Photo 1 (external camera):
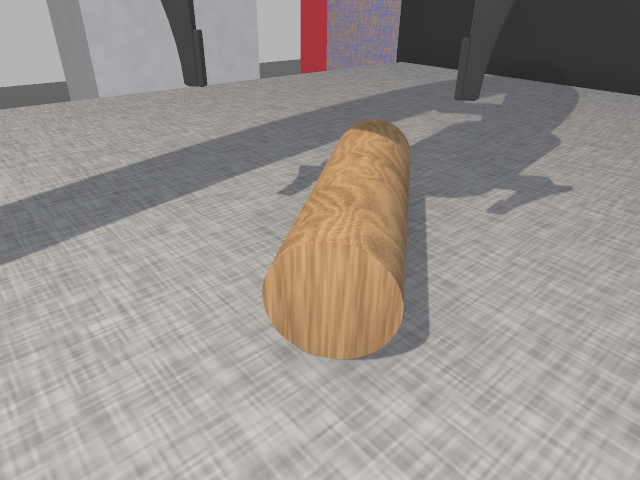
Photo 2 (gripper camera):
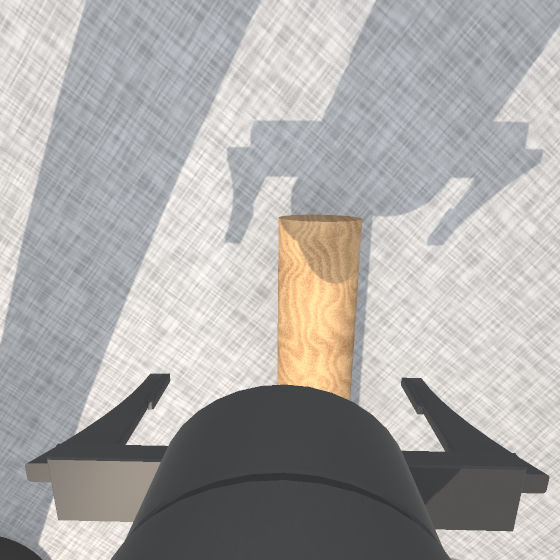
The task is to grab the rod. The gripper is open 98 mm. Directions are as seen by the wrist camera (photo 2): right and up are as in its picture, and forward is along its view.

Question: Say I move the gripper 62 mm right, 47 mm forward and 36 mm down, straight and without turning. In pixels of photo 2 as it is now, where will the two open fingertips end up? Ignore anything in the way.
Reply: [306, 419] and [484, 422]

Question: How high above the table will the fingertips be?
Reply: 28 mm

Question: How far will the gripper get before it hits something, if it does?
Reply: About 72 mm

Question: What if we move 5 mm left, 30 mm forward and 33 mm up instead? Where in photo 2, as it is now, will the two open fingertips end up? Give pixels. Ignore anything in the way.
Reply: [179, 295] and [372, 298]

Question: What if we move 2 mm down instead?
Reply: [170, 382] and [400, 386]

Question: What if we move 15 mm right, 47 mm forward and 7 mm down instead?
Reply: [222, 366] and [399, 369]

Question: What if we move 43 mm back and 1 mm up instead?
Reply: [128, 410] and [447, 416]
